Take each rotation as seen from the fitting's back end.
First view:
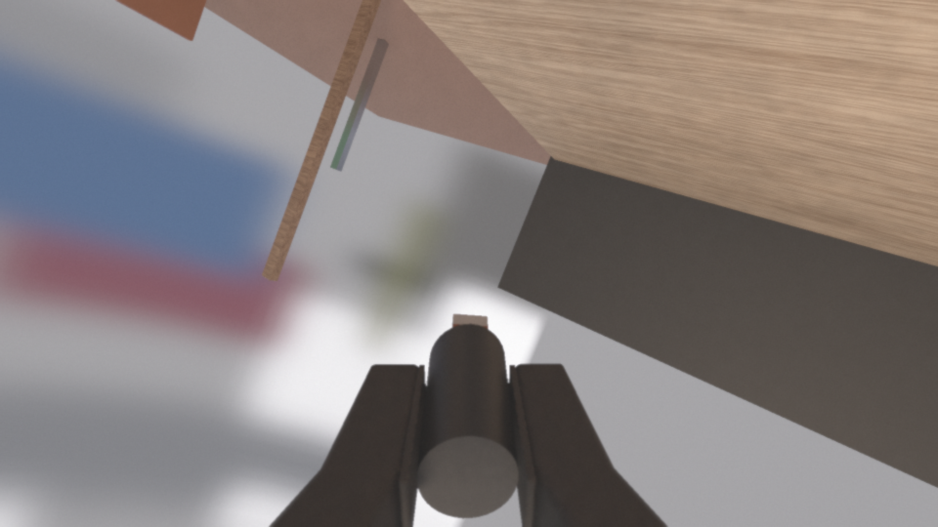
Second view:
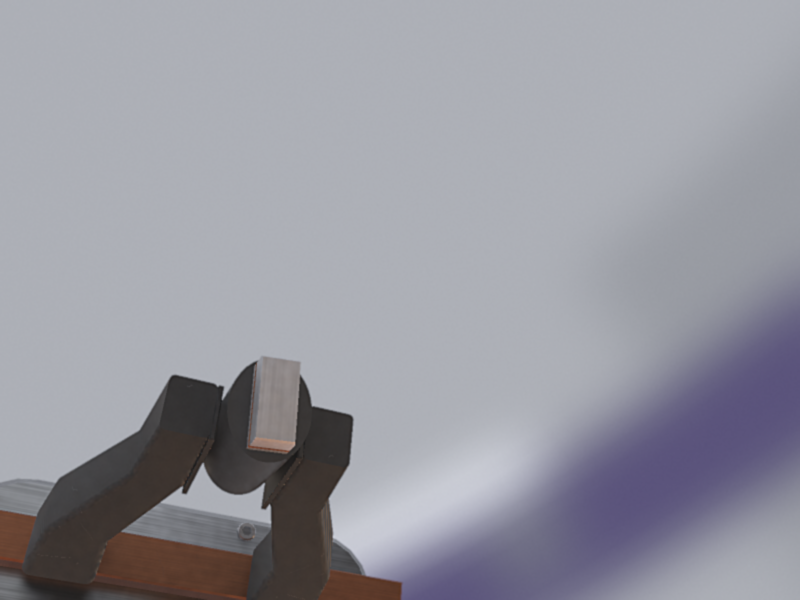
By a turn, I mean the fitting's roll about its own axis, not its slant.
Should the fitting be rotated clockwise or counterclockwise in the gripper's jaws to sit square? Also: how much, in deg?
Counterclockwise, 5.1°
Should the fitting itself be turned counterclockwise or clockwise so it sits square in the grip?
Counterclockwise
